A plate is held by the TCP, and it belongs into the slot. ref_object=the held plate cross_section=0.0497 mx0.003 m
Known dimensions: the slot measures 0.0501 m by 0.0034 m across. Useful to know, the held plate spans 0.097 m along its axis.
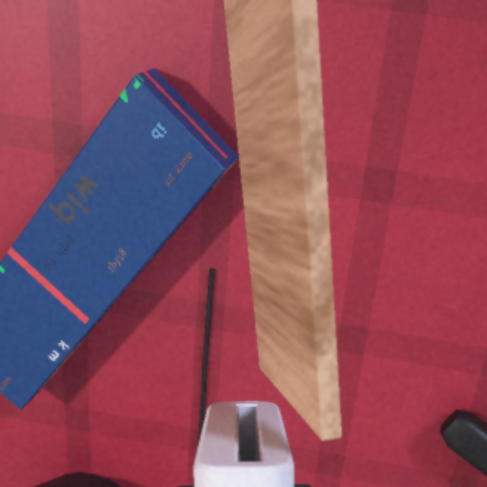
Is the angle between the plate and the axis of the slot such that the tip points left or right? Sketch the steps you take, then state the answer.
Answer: Tip at (294, 398)
50 mm back along its center line: (267, 69)
If it were straight, that would be at (297, 73)
The difference has a component of 30.0 px left
At about 6.61 px/mm, that's 30.0 / 6.61 = 4.5 mm
Its back end leans asin(4.5 / 50) = 5° that way, so its tip points right
So: Right
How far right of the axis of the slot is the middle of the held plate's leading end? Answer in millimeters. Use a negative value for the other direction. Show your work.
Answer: Tip at (294, 398), slot at (247, 428)
Gap along the axis ≈ 5.2 mm
Pushed straight in, it lands at (294, 428)
Its miss has a component of 46.2 px right
Scale that way ≈ 5.68 px/mm
Offset = 46.2 / 5.68 = 8.1 mm
So: 8.1
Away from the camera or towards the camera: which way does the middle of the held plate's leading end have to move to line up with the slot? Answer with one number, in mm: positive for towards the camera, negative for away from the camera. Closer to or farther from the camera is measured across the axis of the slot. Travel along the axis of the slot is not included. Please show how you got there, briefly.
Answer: Tip at (294, 398), slot at (247, 428)
Gap along the axis ≈ 5.2 mm
Pushed straight in, it lands at (294, 428)
Its miss has a component of 0.3 px towards the camera
Scale that way ≈ 1.1 px/mm
Offset = 0.3 / 1.1 = 0.3 mm
So: -0.3
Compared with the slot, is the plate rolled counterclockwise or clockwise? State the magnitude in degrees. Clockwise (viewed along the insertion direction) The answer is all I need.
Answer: 9 deg counterclockwise
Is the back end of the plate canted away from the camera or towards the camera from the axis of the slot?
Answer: Towards
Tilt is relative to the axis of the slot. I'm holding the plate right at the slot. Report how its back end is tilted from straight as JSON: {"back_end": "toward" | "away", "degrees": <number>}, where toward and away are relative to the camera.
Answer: {"back_end": "toward", "degrees": 6}
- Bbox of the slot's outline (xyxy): [237, 404, 260, 460]
